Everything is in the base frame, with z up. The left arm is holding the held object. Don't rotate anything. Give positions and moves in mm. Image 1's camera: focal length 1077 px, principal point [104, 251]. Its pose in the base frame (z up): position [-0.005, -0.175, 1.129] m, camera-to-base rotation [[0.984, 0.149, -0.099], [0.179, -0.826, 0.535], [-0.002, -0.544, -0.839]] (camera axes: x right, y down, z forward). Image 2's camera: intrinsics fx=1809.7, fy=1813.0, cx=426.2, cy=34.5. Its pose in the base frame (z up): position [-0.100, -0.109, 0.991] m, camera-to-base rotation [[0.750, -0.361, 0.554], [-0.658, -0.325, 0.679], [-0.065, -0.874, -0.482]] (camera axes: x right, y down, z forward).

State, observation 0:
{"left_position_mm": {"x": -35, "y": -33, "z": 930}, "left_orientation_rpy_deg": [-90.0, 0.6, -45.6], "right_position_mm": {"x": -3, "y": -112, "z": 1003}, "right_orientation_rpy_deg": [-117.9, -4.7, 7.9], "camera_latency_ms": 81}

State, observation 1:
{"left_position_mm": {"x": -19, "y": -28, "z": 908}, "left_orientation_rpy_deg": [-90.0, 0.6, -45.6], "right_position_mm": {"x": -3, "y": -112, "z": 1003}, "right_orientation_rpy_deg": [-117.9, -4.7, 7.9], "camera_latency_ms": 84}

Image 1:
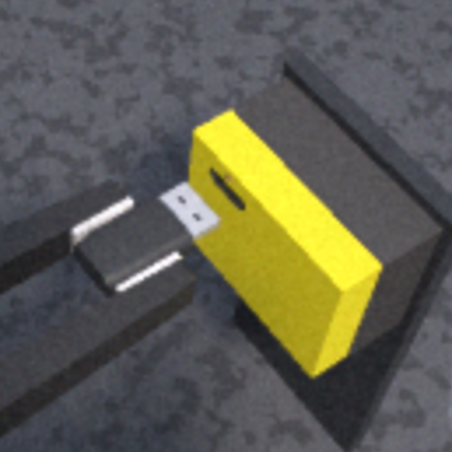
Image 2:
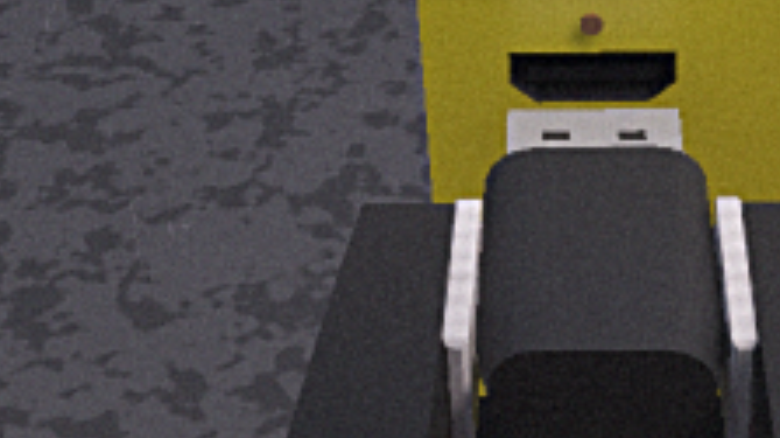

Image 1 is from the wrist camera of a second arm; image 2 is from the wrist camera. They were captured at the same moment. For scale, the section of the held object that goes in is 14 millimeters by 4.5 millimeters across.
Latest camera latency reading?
84 ms
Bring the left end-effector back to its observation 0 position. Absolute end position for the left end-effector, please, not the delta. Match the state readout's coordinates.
{"x": -35, "y": -33, "z": 930}
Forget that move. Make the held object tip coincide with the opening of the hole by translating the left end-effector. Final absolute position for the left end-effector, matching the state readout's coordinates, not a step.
{"x": -14, "y": -23, "z": 909}
